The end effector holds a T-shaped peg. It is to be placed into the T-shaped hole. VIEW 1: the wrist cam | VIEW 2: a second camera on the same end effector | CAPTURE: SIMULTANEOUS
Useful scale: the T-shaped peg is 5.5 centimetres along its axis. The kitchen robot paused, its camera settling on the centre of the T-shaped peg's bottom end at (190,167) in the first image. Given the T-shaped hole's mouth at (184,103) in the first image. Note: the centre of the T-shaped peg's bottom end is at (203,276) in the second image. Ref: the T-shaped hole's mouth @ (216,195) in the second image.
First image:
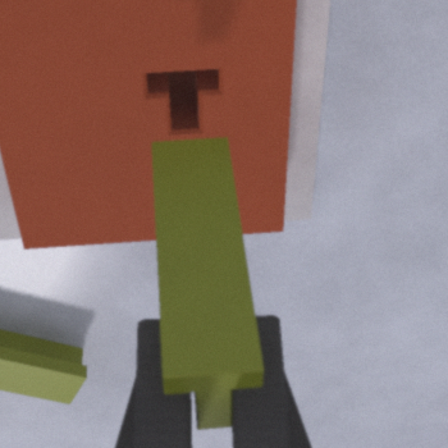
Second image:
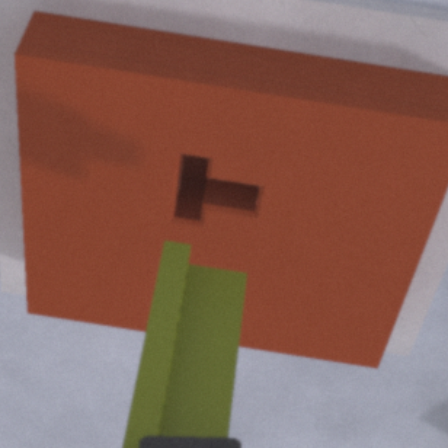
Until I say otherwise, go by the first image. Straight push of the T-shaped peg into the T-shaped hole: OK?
Yes. It's lined up and straight, so push it straight in.
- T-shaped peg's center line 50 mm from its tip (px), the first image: (211,375)
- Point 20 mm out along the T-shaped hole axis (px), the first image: (189,161)
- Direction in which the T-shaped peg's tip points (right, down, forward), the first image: [-0.09, -0.69, 0.72]
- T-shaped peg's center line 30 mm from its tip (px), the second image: (181,414)
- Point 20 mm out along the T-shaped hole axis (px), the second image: (204,269)
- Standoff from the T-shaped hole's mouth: 22.0 mm
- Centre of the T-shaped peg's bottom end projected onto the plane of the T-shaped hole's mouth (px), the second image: (216,195)
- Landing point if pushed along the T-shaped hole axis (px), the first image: (184,103)
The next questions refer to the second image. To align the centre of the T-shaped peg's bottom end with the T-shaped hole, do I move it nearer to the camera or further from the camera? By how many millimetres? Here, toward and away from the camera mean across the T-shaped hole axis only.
Further, 0.1 mm
